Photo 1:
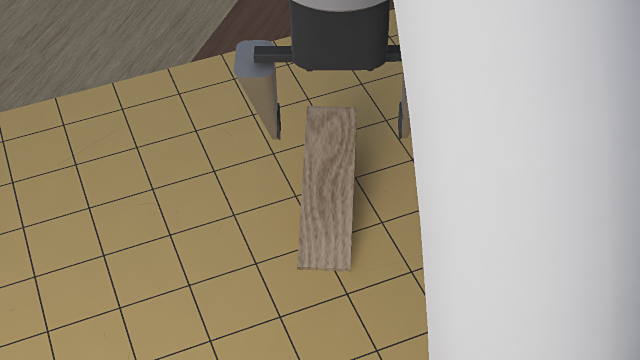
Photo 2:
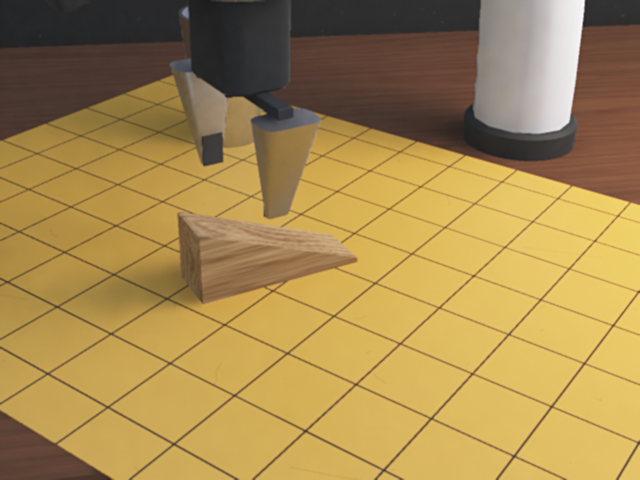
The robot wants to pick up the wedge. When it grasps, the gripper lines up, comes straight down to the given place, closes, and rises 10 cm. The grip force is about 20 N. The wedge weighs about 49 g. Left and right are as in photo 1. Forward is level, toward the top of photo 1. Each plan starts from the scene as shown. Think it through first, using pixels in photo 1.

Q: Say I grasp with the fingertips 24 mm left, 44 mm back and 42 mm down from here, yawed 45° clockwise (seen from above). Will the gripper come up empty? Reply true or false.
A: Open fingertips: [262, 199] and [344, 263]
Their height above the table: 14 mm
Way in: clear.
The fingers overlap it by 2 mm from their tips.
They meet a corner or a slope.
That's too steep for friction to hold.
Answer: true

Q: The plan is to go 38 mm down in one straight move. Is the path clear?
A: Path of the gripper's tip: [339, 132] to [339, 174]
Height above the table: 56 mm to 17 mm
Nothing is in the way.
Answer: Yes.

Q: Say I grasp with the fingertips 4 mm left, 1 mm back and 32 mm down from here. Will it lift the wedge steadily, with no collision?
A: Open fingertips: [277, 168] and [390, 168]
Their height above the table: 24 mm
Way in: clear.
The fingers overlap it by 8 mm from their tips.
Width at the pads: 33 mm
Once gripped, the pads press on it head-on.
Weight: about 49 g
Center of mass: [329, 176], 1 mm horizontally from the middle of where it's gripped
The pads can hold that.
Answer: Yes

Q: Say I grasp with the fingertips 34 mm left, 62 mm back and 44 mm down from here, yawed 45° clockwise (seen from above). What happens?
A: Open fingertips: [246, 222] and [328, 289]
Their height above the table: 11 mm
Way in: clear.
Between the pads: nothing. They close 6 mm short of it.
Answer: The fingers miss it, and close on air.

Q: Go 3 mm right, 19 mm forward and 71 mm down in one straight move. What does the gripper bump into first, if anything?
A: Path of the gripper's tip: [339, 132] to [343, 187]
Height above the table: 56 mm to -15 mm
After 58 mm, a finger hits the table at [396, 169].
Answer: The table

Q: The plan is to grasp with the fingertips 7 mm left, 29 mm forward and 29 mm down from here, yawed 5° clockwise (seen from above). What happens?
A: Open fingertips: [274, 130] and [383, 136]
Their height above the table: 27 mm
Way in: clear.
The fingers overlap it by 17 mm from their tips.
Width at the pads: 33 mm
Once gripped, the pads press on it head-on.
Weight: about 49 g
Center of mass: [329, 176], 28 mm horizontally from the middle of where it's gripped
The pads can hold that.
Answer: It's held firmly, and lifts cleanly.

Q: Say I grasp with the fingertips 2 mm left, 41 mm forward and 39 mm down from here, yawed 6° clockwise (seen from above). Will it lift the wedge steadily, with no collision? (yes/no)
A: Open fingertips: [282, 129] and [389, 135]
Their height above the table: 17 mm
Way in: clear.
The fingers overlap it by 27 mm from their tips.
Width at the pads: 32 mm
Once gripped, the pads press on it head-on.
Weight: about 49 g
Center of mass: [329, 176], 36 mm horizontally from the middle of where it's gripped
The pads can hold that.
Answer: yes

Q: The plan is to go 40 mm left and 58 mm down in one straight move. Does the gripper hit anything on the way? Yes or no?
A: Path of the gripper's tip: [339, 132] to [279, 195]
Height above the table: 56 mm to -2 mm
After 47 mm, a finger hits the wedge at [354, 152].
Answer: Yes
